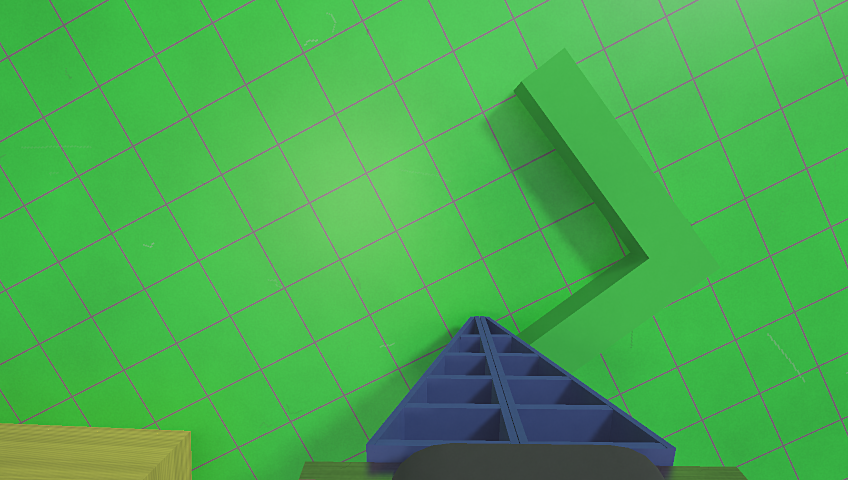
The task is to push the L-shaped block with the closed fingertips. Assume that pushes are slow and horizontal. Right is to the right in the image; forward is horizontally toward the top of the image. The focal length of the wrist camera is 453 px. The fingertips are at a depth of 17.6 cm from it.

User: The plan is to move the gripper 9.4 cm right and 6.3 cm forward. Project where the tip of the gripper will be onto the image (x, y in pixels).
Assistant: (736, 165)

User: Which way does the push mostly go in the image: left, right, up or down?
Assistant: right

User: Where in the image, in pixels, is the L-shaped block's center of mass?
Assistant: (587, 256)

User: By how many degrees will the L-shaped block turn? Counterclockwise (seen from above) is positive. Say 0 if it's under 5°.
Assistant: 0

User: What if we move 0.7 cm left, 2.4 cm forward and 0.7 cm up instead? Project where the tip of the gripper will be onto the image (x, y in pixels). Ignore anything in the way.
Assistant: (462, 274)

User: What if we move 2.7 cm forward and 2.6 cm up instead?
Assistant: (489, 274)
